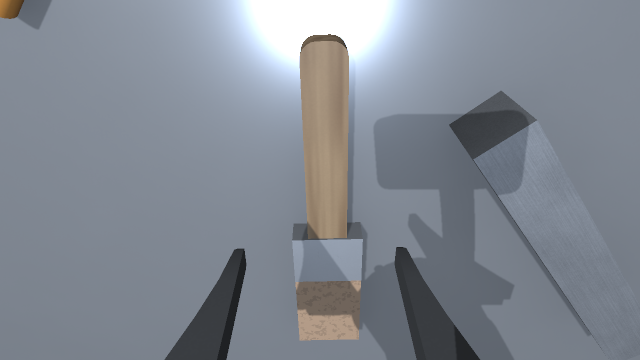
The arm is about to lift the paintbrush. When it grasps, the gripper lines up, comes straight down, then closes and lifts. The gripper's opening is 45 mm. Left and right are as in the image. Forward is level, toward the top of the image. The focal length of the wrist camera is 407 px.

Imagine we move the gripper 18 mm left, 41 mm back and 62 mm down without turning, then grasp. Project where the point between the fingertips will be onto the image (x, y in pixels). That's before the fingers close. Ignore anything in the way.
[282, 234]

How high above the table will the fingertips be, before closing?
5 mm

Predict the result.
A finger hits the paintbrush on the way in.
